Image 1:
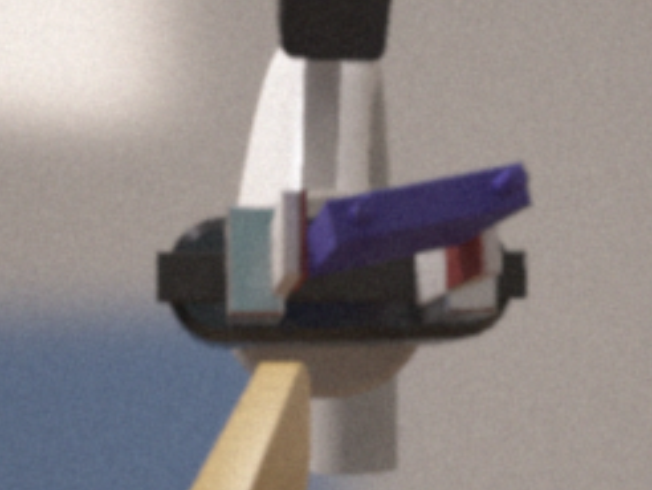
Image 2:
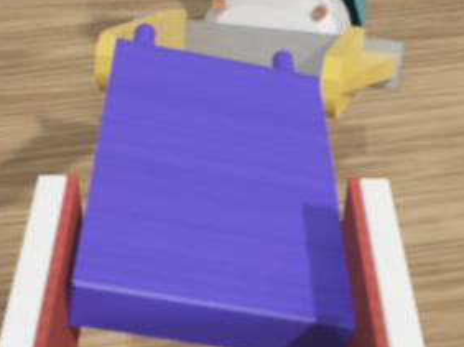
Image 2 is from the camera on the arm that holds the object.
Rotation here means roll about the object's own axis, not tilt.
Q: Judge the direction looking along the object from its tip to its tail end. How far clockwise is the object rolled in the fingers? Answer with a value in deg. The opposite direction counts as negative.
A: -12
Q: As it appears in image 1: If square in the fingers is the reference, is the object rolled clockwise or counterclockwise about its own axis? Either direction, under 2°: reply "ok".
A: Counterclockwise
